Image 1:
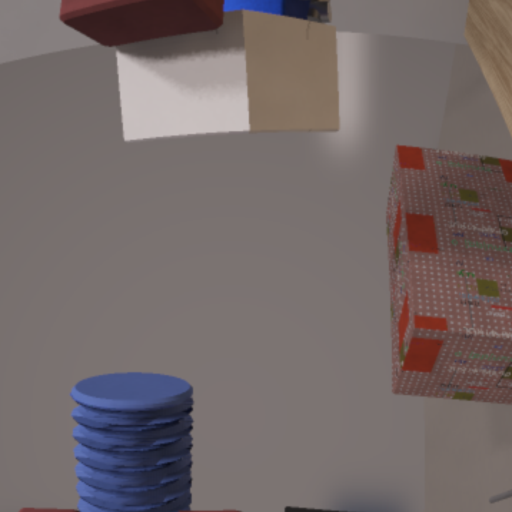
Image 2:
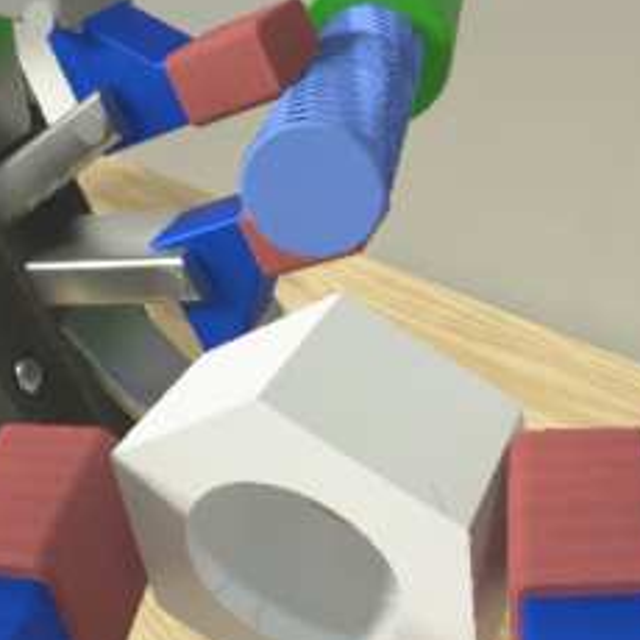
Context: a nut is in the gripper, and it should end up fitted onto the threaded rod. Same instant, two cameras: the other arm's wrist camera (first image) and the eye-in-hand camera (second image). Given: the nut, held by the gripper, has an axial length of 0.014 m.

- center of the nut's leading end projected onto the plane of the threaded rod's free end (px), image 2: (401, 258)
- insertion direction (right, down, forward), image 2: [0.01, -0.44, 0.90]
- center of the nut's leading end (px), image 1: (224, 134)

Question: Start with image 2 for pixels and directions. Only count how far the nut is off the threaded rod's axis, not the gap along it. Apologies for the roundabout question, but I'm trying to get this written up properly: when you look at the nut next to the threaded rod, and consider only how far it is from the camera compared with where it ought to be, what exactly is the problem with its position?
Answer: It's too far from the camera
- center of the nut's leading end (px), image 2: (364, 457)
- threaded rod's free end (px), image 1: (132, 384)
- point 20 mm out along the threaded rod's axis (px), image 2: (272, 290)
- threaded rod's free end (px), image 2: (311, 193)

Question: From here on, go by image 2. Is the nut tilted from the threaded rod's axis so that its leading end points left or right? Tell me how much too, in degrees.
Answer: 14.4° right

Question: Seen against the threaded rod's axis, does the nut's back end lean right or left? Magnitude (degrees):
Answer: 14.4° left
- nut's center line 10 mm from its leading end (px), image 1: (220, 60)
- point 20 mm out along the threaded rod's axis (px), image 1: (134, 223)
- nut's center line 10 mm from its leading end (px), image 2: (312, 541)
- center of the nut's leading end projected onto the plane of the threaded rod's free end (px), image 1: (214, 378)

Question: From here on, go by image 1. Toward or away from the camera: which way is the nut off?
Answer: Away from the camera

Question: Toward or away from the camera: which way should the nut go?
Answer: Toward the camera
